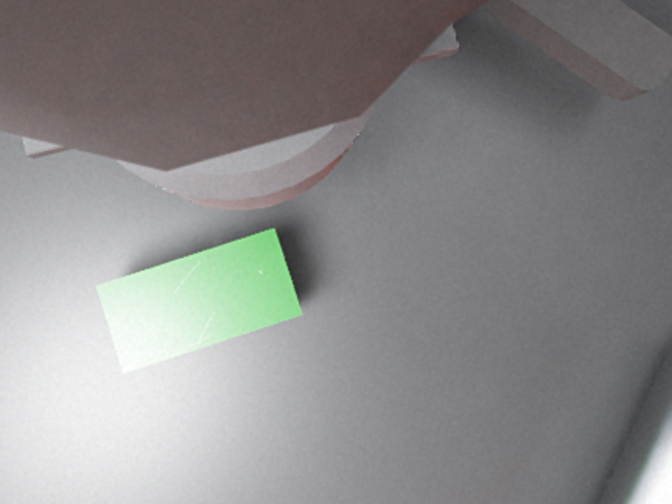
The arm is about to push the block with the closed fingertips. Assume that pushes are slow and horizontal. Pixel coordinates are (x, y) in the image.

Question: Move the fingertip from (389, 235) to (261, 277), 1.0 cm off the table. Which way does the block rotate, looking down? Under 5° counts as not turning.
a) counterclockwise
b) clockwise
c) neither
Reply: c
